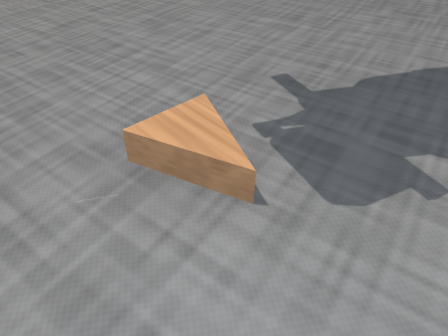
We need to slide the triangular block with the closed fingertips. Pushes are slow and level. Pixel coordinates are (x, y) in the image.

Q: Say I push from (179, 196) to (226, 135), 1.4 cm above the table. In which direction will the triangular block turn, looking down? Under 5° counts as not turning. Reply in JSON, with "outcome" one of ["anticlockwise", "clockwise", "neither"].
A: {"outcome": "anticlockwise"}
